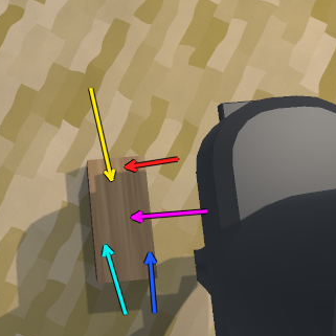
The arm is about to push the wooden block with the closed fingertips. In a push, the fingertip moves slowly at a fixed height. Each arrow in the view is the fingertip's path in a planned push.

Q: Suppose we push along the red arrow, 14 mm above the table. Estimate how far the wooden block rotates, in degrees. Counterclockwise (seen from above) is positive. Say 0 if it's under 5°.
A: 20
